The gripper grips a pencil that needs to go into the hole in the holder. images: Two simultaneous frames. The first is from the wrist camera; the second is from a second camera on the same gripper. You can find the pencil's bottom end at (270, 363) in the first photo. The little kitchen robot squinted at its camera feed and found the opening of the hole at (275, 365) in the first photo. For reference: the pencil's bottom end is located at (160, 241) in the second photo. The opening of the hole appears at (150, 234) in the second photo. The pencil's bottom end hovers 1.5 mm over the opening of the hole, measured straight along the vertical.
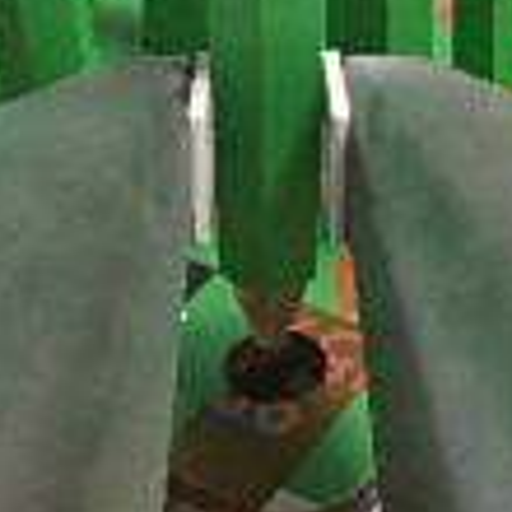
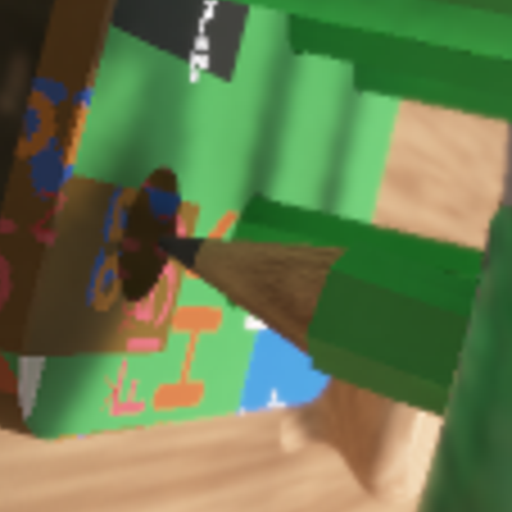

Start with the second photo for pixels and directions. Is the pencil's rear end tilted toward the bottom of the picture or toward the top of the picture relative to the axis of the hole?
Down

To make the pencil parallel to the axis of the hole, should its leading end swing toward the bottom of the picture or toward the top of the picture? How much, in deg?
5.9° down

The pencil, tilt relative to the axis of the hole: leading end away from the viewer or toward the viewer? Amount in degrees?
1.3° away

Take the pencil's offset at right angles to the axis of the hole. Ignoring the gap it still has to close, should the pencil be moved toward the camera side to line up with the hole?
No

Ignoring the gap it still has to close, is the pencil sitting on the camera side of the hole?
Yes

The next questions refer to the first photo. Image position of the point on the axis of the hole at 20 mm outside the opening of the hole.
(260, 219)

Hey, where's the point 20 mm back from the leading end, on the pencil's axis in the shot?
(269, 225)

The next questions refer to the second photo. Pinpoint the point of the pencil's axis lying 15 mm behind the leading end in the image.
(326, 301)

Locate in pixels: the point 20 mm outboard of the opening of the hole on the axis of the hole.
(378, 289)

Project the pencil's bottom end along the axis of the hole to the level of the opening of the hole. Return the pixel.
(144, 237)

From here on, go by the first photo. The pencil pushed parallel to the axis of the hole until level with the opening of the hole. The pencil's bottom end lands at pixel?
(271, 373)

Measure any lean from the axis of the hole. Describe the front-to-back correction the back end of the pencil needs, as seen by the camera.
Leaning away from the camera

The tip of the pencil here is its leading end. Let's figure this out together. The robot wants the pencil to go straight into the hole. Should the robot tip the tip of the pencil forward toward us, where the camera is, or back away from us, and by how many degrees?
Forward toward us, 4.8 degrees.
